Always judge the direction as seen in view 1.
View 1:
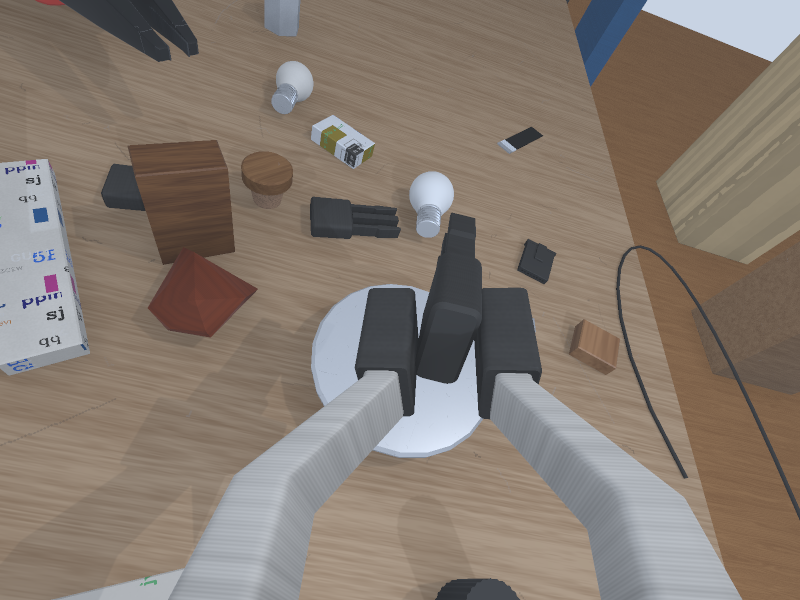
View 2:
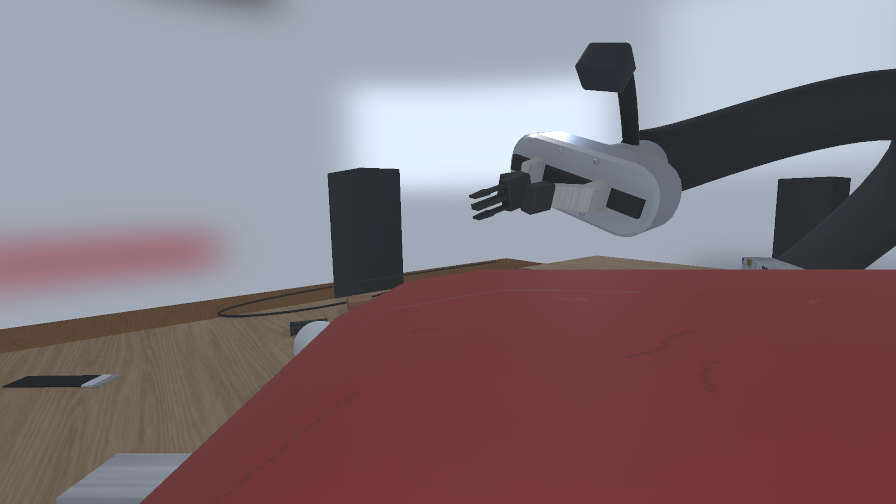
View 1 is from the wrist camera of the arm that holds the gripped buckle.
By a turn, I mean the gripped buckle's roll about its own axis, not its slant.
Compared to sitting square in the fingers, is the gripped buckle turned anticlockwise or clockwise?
clockwise
